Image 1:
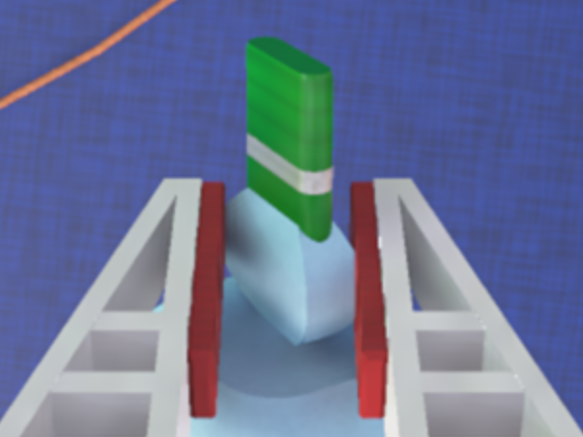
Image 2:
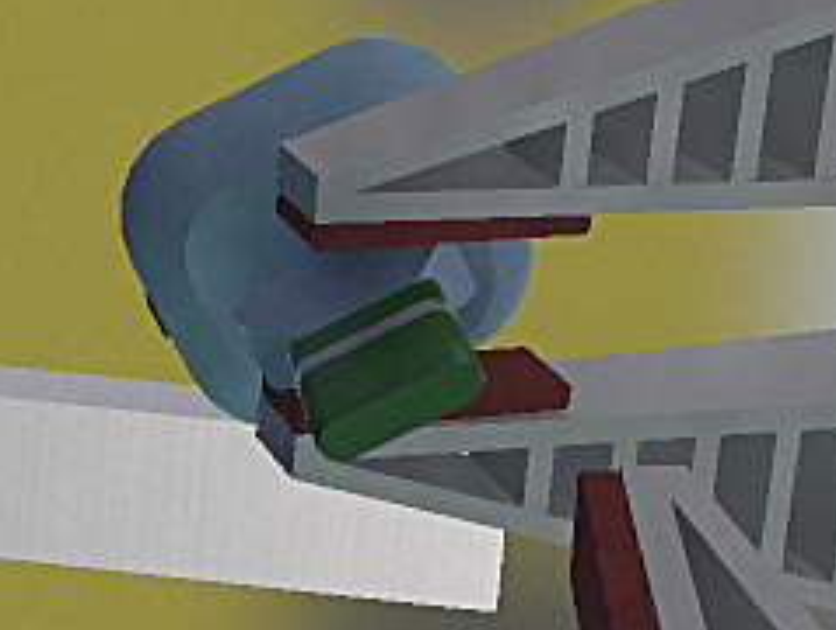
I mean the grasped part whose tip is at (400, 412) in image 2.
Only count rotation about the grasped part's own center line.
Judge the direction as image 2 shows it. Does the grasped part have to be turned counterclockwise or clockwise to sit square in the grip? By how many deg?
30 degrees clockwise
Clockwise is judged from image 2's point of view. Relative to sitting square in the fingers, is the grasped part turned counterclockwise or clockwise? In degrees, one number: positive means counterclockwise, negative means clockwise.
30
